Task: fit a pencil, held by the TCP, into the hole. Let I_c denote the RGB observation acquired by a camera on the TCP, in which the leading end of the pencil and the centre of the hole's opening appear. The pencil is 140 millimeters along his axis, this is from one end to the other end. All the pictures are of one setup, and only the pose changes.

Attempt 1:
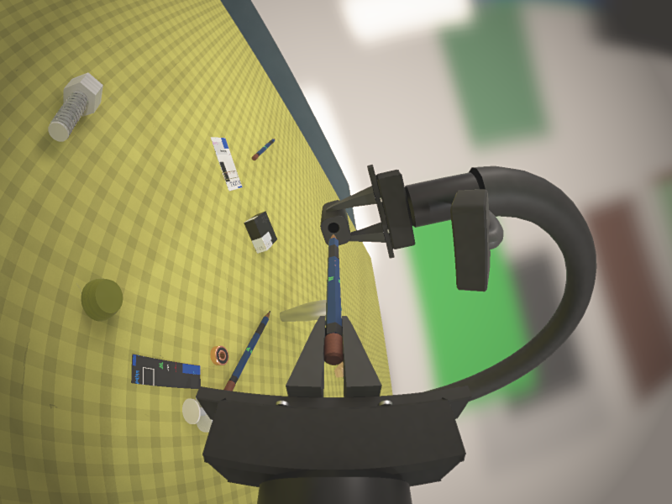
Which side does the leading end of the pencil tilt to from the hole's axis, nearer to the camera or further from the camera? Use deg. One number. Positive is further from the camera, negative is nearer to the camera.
0.0
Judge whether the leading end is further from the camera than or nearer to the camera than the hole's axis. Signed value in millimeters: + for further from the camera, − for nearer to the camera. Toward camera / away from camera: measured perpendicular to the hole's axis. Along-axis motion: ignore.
-4.4
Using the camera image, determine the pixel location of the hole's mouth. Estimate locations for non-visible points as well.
(333,228)

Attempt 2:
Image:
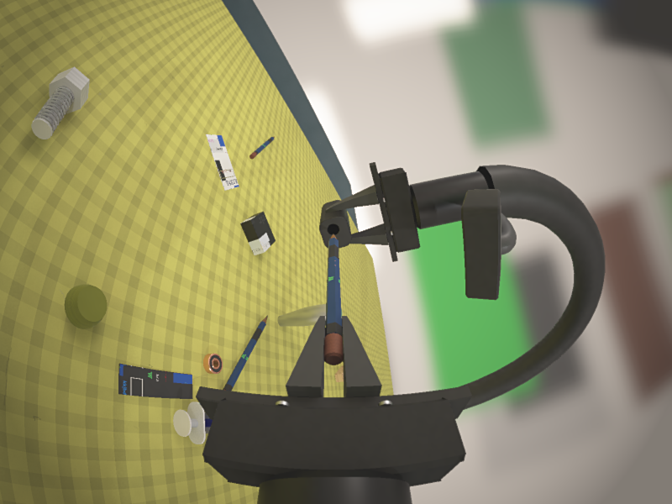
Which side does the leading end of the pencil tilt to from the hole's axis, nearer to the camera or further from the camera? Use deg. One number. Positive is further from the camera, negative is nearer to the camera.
0.0
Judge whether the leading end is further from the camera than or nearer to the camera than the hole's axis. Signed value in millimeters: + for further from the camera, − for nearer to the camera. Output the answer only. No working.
0.0
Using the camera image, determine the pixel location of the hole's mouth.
(333,229)

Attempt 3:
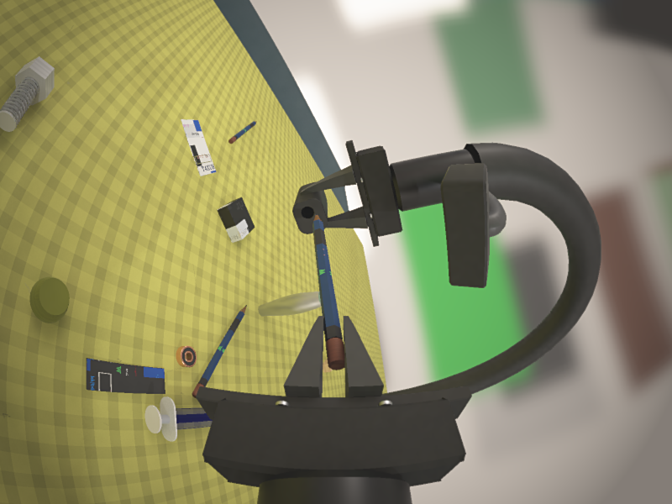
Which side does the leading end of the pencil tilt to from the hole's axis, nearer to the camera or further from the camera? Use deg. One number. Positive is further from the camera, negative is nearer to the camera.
-6.7
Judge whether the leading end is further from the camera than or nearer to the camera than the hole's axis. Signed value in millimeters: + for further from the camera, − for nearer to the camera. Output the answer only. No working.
-1.1
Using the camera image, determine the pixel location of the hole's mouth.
(307,212)
